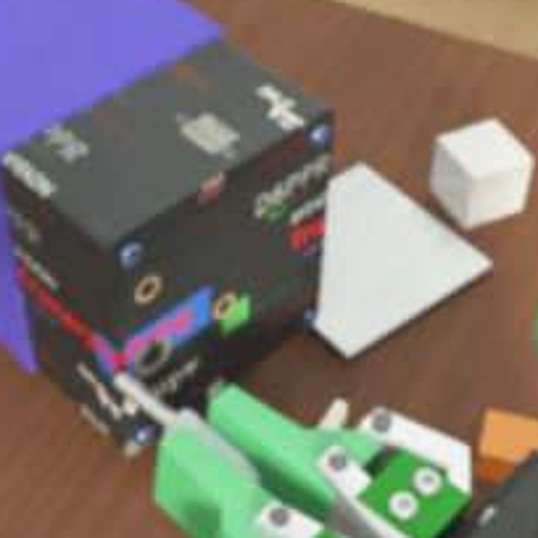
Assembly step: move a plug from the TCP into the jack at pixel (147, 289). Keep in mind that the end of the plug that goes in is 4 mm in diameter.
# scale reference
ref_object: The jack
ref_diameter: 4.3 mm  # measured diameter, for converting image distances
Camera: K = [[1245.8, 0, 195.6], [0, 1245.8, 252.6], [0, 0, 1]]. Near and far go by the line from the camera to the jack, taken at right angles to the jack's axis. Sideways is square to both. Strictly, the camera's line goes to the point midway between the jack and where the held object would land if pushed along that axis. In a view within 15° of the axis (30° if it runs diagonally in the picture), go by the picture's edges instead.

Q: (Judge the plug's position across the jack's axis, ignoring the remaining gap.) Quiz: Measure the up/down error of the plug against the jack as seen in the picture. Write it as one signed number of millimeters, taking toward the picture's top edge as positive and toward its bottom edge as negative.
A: -18.5 mm
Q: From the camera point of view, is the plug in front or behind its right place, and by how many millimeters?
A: Behind, 10.7 mm
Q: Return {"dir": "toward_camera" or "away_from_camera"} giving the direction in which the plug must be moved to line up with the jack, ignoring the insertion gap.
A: {"dir": "toward_camera"}
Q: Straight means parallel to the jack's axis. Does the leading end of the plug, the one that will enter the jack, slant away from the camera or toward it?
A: toward
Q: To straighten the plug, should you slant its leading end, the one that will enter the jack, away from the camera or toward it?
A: away
